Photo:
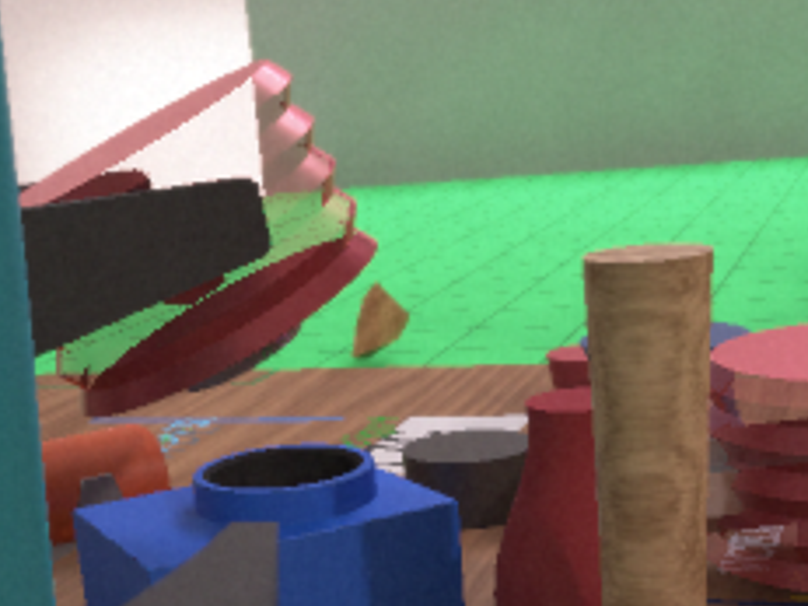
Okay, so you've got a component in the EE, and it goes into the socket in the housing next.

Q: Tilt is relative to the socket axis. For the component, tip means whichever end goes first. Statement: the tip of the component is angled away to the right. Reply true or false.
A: true

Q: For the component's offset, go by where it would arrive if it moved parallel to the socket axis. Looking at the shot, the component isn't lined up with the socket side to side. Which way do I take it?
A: Right

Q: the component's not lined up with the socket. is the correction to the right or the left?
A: to the right

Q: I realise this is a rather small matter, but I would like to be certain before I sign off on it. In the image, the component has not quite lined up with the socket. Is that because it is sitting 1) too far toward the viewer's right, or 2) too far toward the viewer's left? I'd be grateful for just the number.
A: 2

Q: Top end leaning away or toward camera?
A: toward

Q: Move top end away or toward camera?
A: away
